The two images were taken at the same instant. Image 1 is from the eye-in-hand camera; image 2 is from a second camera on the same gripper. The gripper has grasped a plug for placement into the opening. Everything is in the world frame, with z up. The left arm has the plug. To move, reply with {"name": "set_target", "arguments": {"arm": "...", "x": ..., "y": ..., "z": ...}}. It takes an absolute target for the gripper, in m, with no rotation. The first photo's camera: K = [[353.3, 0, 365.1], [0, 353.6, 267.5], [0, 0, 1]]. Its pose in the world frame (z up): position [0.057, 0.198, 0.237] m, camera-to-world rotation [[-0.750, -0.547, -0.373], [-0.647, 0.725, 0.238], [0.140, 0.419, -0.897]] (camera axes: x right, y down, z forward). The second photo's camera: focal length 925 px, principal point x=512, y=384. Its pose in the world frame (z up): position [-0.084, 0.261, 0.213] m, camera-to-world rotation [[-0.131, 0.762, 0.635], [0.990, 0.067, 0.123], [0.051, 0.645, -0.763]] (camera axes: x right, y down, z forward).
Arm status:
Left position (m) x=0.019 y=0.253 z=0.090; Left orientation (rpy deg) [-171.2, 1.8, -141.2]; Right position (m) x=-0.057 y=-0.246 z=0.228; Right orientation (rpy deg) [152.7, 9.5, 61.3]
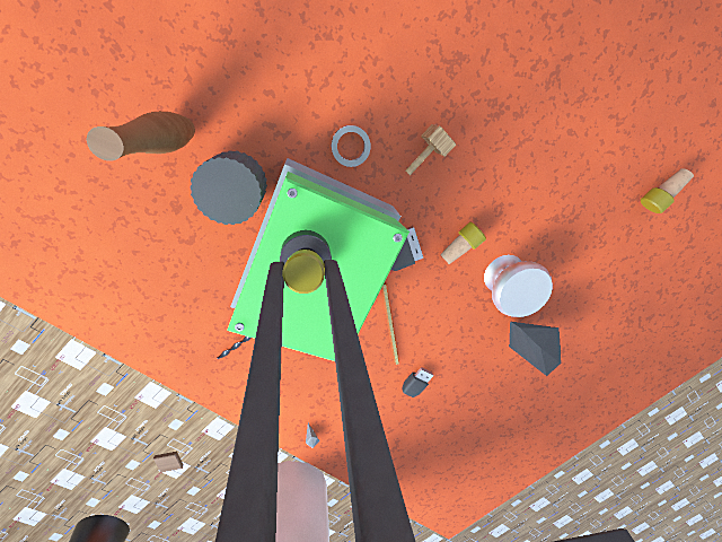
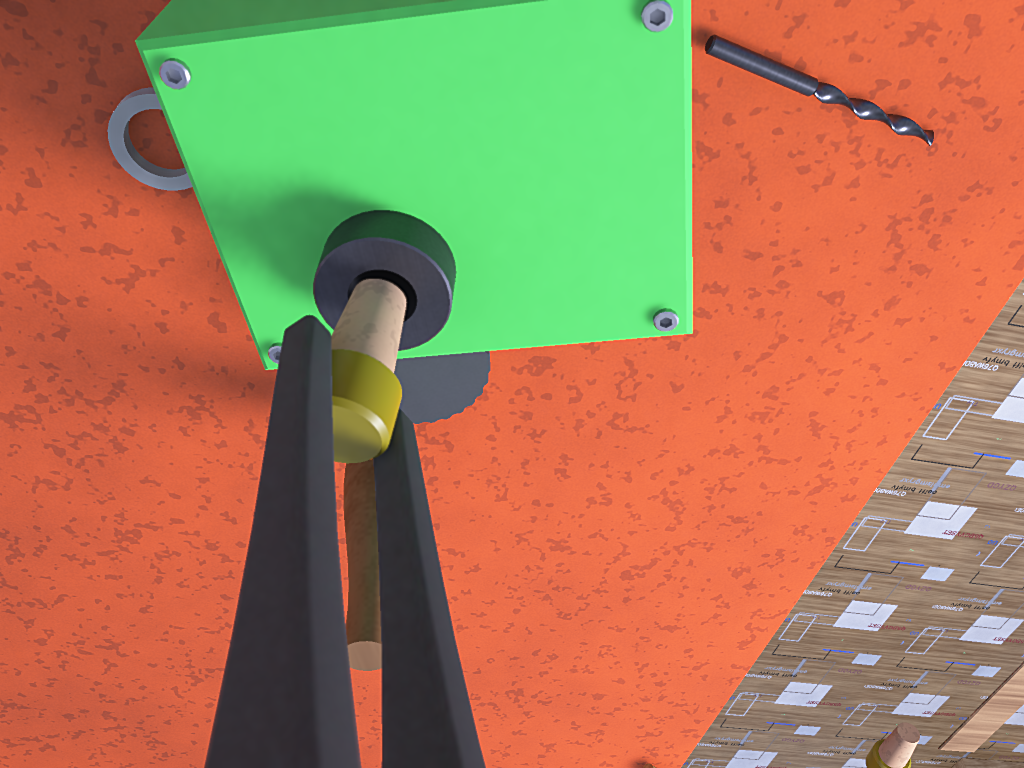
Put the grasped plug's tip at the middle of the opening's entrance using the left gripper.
{"name": "set_target", "arguments": {"arm": "left", "x": 0.020, "y": 0.253, "z": 0.089}}
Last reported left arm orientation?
[-171.2, 1.8, -141.2]
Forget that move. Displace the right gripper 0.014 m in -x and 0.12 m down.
{"name": "set_target", "arguments": {"arm": "right", "x": -0.071, "y": -0.246, "z": 0.108}}
